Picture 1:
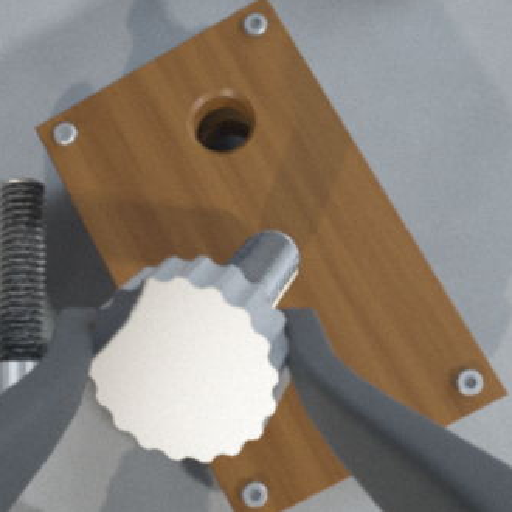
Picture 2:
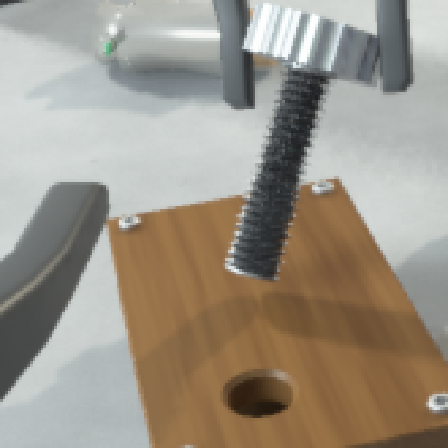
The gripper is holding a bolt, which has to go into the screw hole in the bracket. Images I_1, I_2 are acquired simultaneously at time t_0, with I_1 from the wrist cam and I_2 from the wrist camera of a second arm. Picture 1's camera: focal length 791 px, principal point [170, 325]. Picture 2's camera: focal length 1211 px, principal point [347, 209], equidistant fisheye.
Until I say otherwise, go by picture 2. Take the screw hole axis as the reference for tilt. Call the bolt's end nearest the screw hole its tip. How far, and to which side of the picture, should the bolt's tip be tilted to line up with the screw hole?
22° to the right

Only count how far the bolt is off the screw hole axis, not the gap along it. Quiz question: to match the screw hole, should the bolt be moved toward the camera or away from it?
Toward it

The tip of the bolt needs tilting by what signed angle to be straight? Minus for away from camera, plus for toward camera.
-24°

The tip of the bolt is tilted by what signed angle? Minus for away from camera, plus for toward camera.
+24°
